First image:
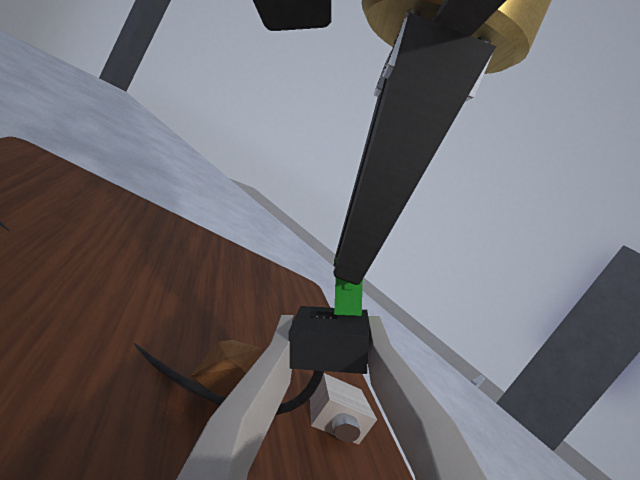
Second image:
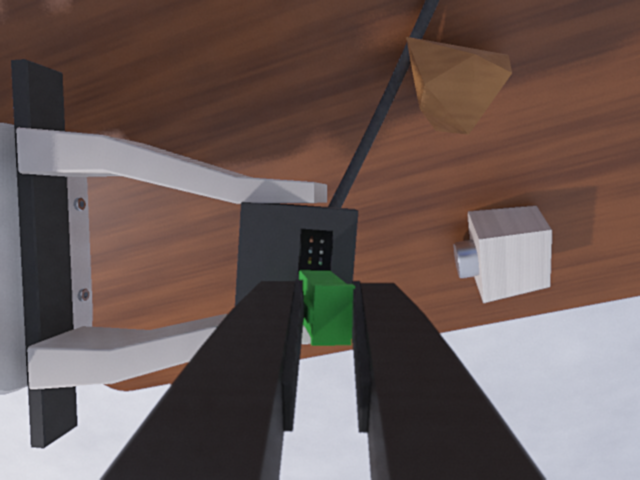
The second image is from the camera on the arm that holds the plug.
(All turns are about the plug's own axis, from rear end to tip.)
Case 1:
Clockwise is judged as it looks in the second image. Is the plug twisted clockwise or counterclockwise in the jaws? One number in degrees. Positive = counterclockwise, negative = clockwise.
-2
